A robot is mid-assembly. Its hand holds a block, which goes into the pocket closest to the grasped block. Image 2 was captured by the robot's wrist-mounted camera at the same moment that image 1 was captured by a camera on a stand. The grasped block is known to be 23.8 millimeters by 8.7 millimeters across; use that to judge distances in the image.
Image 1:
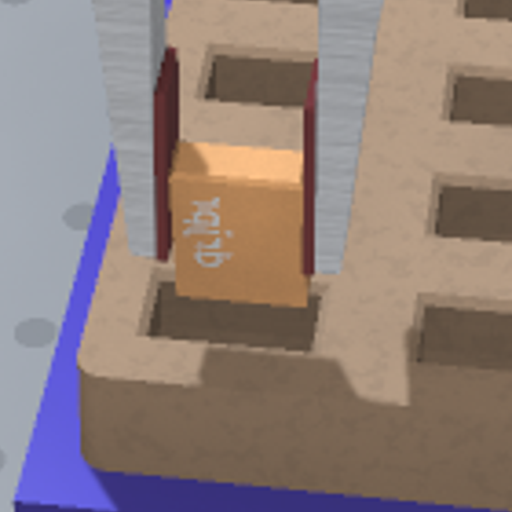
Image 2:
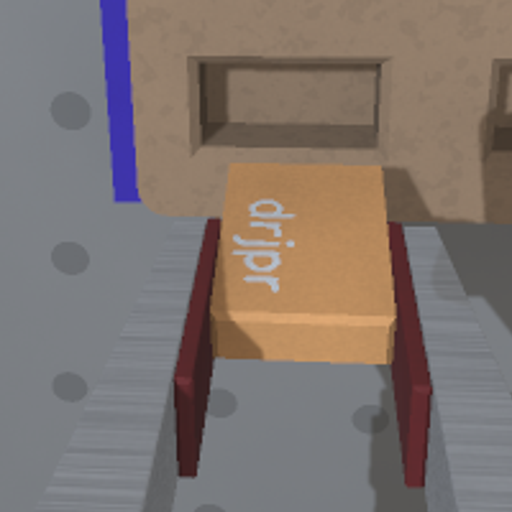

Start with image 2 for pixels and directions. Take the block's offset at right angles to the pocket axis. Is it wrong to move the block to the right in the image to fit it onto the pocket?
Yes
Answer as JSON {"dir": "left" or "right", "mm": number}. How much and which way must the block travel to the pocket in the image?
{"dir": "left", "mm": 3.1}
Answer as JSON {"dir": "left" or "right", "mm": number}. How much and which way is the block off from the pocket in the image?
{"dir": "right", "mm": 3.1}
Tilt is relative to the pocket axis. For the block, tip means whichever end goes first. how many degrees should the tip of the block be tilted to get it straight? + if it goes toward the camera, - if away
-10.5°
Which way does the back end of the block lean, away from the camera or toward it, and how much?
Away from the camera, 10.5 degrees.
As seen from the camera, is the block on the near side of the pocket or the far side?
far
